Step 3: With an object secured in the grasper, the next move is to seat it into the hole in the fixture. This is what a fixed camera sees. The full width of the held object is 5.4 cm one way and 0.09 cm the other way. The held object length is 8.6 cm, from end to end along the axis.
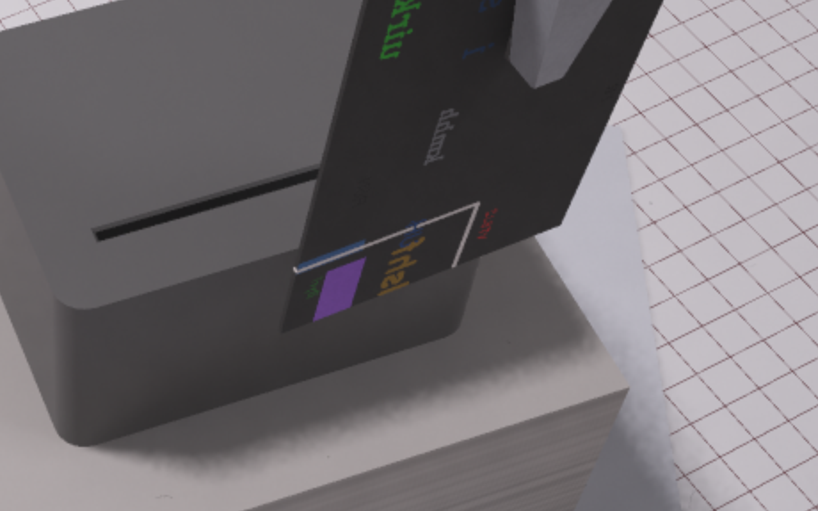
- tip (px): (422, 277)
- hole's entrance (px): (244, 192)
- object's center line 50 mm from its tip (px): (495, 76)
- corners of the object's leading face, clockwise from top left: (285, 327), (550, 224), (553, 228), (287, 332)
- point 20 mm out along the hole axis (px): (253, 117)
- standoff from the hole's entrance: 8 mm
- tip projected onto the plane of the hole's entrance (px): (415, 304)

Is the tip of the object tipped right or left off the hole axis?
left

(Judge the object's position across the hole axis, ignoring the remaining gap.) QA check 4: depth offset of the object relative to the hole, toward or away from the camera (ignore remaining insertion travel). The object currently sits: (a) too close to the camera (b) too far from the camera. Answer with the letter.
a

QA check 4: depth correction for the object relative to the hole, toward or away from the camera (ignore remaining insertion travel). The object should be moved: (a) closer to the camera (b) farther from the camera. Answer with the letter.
b

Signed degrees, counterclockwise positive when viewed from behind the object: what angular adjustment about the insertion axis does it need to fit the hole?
-6
